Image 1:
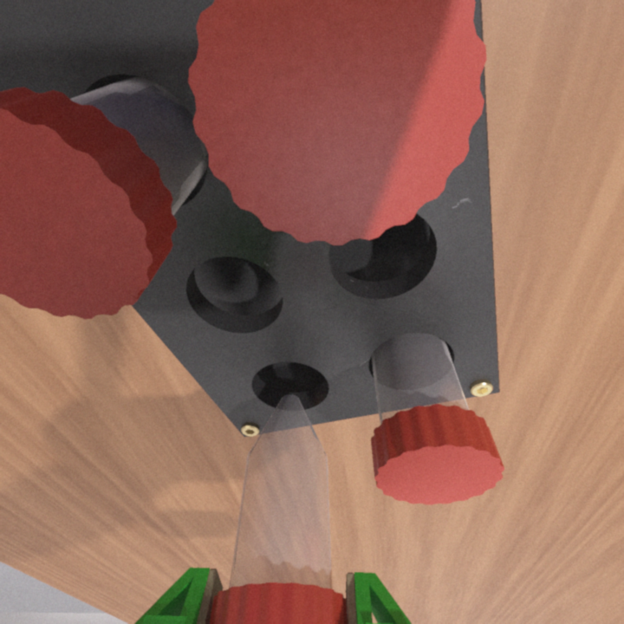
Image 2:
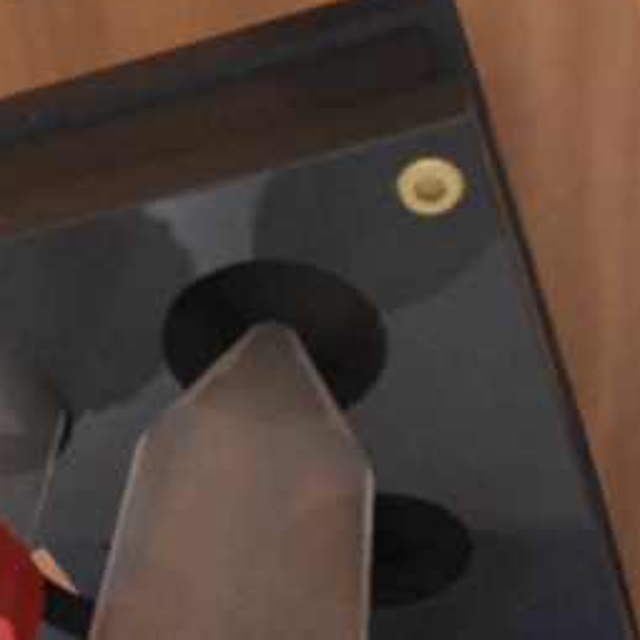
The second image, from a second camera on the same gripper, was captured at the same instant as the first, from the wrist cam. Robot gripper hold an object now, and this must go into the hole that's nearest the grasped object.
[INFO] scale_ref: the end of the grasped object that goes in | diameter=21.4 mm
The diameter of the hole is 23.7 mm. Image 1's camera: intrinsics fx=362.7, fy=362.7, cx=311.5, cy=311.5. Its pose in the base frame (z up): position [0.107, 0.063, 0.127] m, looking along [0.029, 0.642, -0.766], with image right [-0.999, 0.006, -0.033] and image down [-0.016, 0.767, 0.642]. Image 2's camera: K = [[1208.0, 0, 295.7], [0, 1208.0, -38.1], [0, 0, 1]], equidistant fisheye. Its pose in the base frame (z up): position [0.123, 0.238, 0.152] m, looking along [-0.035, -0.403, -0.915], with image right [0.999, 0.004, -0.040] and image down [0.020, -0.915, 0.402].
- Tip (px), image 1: (290, 399)
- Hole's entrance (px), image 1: (290, 388)
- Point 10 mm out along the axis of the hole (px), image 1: (287, 416)
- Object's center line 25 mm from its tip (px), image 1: (286, 481)
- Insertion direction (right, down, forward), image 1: [0.03, -0.64, 0.77]
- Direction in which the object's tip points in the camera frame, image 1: [0.00, -0.65, 0.76]
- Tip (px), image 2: (272, 342)
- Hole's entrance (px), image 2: (274, 347)
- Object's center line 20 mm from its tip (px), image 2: (251, 487)
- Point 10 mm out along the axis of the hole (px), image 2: (268, 415)
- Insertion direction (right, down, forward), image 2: [0.04, -0.40, 0.91]
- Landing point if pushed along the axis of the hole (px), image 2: (273, 327)
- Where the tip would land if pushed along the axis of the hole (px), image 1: (291, 393)

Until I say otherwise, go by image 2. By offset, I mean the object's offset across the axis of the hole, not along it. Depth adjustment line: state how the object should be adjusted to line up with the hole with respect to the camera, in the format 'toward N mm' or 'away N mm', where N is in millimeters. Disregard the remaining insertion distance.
away 3 mm

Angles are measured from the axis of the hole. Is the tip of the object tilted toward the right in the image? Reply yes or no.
yes

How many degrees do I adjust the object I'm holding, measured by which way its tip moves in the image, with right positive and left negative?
-2°

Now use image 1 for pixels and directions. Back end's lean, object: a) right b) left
a

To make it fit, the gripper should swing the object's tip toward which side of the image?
Right
